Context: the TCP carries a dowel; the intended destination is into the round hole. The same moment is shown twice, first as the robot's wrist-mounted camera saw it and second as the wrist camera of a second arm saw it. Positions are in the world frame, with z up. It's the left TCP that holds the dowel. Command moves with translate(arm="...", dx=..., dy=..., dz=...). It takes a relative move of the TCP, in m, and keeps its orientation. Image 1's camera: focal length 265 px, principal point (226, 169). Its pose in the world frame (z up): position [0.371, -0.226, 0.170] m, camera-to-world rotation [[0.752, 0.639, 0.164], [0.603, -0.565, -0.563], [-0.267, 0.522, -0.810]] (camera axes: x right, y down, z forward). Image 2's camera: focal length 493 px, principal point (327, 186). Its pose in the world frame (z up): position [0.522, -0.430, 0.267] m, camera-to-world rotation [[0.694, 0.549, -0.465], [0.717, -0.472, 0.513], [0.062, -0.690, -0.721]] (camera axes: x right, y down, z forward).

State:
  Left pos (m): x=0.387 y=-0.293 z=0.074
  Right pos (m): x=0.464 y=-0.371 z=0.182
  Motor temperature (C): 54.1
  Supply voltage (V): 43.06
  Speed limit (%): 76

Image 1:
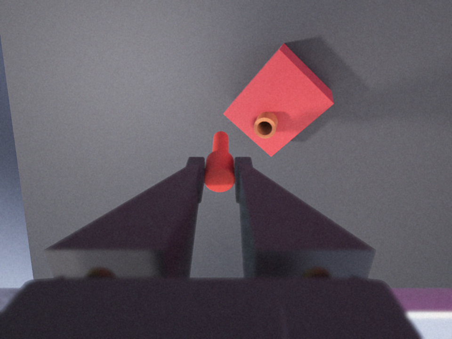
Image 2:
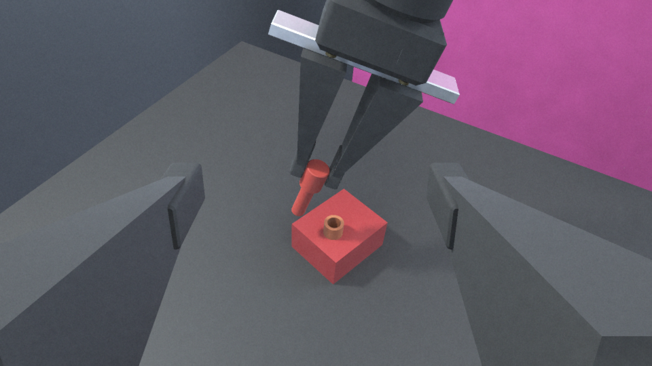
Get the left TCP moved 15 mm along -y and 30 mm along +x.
translate(arm="left", dx=0.030, dy=-0.015, dz=0.000)
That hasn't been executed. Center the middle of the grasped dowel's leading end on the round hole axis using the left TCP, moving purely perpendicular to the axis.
translate(arm="left", dx=0.015, dy=0.017, dz=0.000)
